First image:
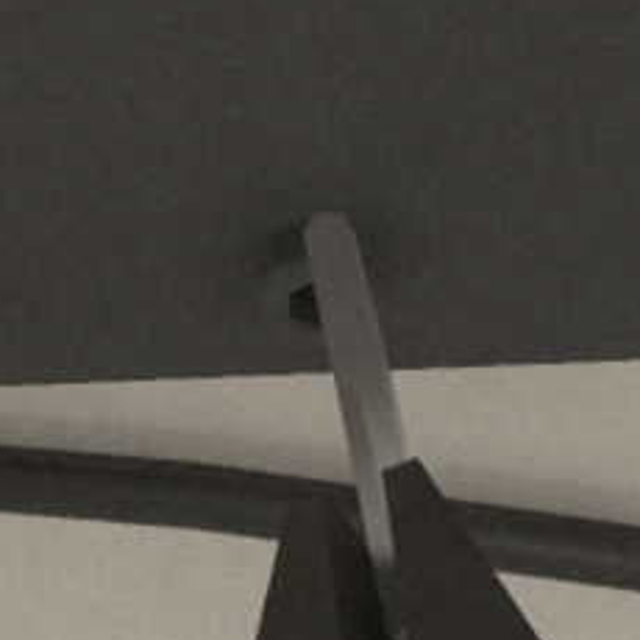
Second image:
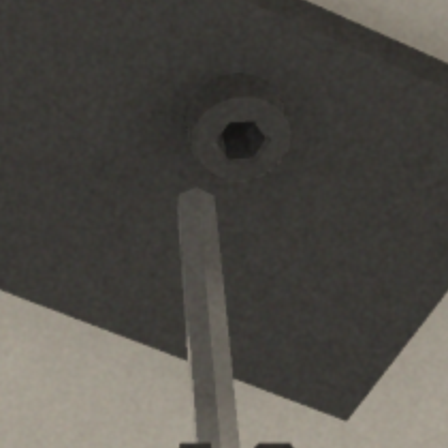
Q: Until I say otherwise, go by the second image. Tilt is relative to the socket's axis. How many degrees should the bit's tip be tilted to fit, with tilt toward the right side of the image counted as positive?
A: -5°

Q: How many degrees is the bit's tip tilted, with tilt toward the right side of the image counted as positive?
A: 5°

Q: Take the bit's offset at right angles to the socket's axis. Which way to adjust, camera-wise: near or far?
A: Near.

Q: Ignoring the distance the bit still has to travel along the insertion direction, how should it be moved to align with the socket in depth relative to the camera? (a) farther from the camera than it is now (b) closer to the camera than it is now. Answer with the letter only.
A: b

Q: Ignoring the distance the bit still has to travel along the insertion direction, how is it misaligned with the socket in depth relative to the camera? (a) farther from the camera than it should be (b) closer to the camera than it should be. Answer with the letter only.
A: a

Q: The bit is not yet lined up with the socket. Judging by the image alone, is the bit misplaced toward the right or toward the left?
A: Toward the left

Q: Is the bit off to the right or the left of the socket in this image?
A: The left

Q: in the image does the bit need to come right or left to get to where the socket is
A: right

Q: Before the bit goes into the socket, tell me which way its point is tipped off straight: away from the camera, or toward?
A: Toward

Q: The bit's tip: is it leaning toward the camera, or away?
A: toward
